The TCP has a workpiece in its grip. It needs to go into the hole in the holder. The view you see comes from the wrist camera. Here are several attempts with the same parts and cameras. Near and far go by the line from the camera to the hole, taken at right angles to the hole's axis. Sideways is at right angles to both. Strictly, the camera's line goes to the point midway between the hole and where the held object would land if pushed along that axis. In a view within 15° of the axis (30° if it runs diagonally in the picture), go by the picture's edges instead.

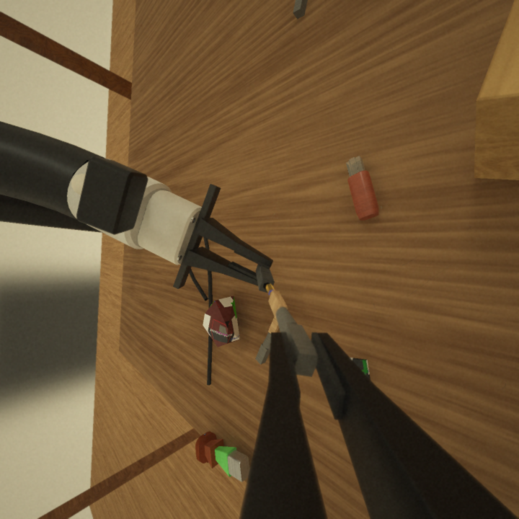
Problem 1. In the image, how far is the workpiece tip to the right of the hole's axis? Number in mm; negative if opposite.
+2
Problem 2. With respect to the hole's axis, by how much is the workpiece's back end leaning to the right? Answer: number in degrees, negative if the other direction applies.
+4
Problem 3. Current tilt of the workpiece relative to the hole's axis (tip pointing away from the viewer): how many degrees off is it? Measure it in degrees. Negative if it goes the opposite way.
-2
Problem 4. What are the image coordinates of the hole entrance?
(266, 286)
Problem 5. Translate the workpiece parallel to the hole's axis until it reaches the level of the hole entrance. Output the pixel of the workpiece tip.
(269, 286)
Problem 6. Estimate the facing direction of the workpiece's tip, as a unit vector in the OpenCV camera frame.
[-0.14, -0.28, 0.95]

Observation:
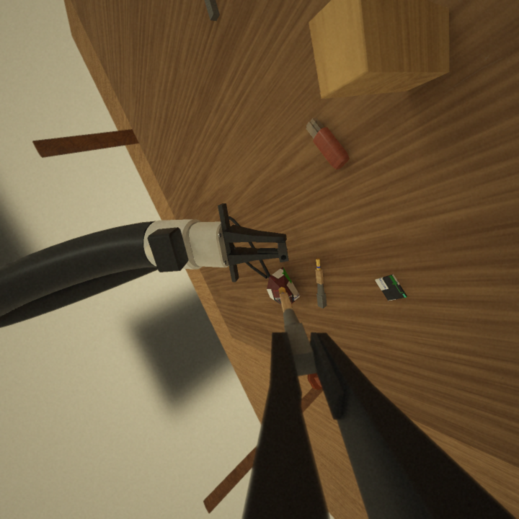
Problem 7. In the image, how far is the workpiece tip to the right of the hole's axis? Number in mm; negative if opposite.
-4
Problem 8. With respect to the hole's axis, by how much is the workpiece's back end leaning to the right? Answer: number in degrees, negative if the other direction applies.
+5
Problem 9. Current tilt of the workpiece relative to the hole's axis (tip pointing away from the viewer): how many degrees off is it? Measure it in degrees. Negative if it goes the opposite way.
+9
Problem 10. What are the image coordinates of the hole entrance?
(283, 257)
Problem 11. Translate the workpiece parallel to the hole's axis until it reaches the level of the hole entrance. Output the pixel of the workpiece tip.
(279, 255)
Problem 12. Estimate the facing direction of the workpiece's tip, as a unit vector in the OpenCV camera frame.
[-0.01, -0.24, 0.97]

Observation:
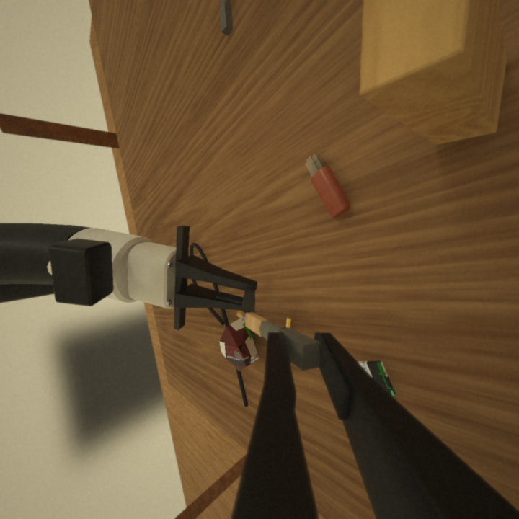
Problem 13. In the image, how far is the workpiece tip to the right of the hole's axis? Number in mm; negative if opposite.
-6
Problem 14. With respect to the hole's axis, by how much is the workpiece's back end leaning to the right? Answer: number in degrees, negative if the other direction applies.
+23
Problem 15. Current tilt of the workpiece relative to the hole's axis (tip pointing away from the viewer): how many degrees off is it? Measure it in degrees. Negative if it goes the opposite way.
+17
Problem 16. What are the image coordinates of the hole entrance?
(248, 314)
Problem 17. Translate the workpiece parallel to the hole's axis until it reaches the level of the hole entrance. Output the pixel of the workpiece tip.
(240, 312)
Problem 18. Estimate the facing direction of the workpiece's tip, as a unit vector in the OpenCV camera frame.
[-0.44, 0.00, 0.90]

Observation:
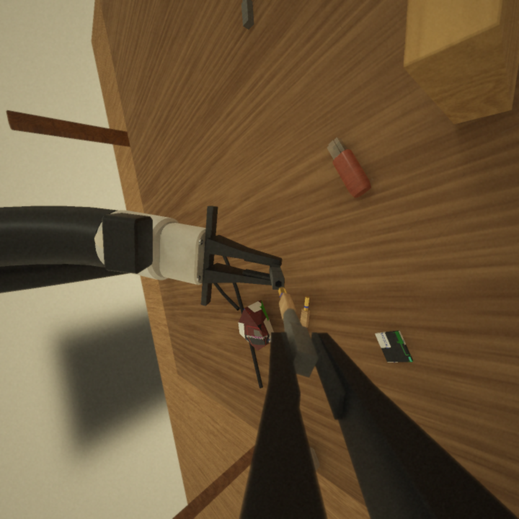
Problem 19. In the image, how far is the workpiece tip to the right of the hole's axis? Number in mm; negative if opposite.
+1
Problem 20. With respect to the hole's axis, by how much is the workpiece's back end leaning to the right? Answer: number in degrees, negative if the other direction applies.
0
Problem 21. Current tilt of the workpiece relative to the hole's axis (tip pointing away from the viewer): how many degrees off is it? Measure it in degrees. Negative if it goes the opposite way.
0
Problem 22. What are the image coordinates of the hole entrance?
(278, 284)
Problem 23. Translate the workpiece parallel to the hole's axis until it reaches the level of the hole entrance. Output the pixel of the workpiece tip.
(280, 284)
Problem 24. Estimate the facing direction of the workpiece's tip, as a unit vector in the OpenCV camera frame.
[-0.01, -0.24, 0.97]

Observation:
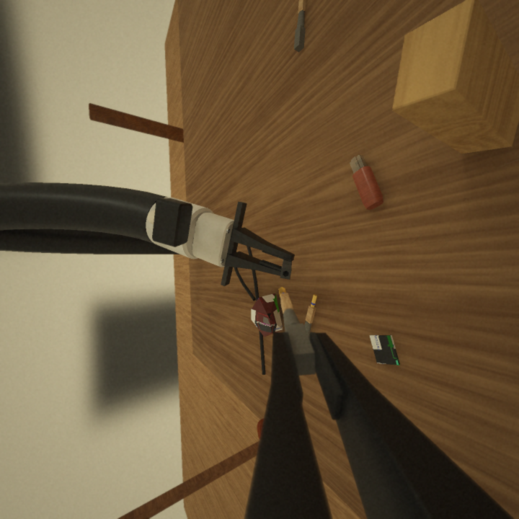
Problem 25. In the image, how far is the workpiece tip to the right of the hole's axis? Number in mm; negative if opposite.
-1
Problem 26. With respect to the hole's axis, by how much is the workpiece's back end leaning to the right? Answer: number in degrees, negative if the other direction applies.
+9
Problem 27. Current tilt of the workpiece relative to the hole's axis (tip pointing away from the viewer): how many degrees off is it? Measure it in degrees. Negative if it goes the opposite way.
0
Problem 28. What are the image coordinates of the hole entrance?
(285, 273)
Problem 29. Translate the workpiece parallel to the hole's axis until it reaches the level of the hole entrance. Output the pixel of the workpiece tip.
(284, 273)
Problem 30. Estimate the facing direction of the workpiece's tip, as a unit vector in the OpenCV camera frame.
[-0.01, -0.24, 0.97]

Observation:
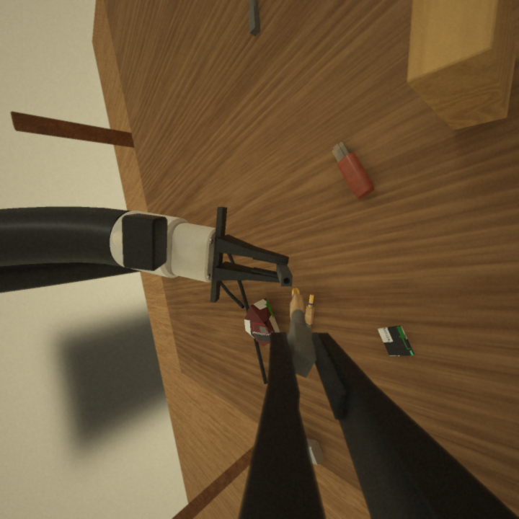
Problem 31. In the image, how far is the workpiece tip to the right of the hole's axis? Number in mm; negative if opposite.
+3
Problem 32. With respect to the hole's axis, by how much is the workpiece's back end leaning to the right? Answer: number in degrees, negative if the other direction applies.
-7
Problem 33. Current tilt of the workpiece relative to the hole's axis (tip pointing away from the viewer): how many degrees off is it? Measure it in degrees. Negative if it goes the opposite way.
+4
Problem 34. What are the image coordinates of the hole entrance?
(286, 280)
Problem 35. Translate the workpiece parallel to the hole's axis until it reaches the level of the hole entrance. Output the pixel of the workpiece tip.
(291, 281)
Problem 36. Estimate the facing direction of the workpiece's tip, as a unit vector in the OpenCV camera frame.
[0.12, -0.23, 0.96]
